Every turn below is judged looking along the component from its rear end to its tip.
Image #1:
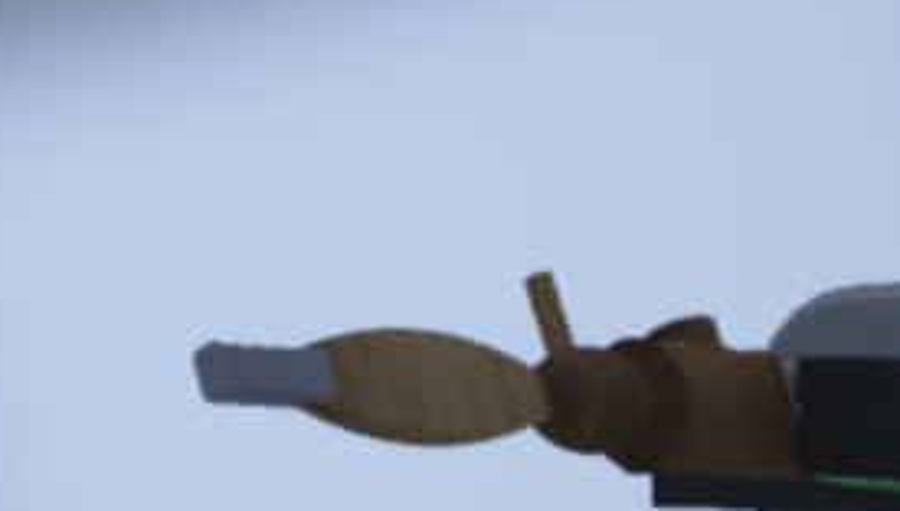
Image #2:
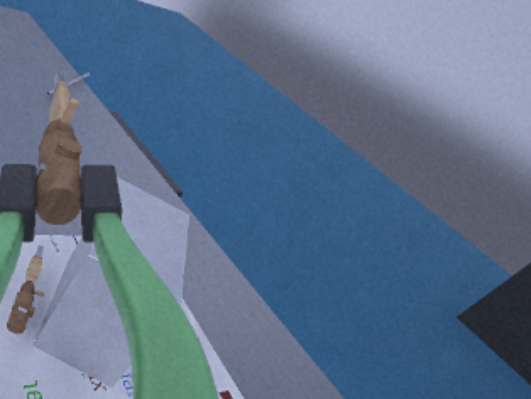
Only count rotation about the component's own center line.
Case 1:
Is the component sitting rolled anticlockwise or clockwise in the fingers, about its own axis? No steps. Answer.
clockwise
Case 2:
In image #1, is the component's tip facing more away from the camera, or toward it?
toward
